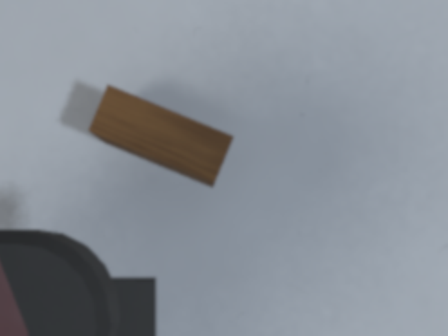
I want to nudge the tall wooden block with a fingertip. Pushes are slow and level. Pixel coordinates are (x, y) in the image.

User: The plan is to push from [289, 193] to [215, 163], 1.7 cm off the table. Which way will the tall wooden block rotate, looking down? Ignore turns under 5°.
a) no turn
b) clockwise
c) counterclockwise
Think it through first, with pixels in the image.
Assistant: In the image, it goes mostly left.
The center of mass is at [163, 139].
The push's line passes through the center of mass.
Pushing left, through the center of mass, slides it with almost no turn.
Answer: a
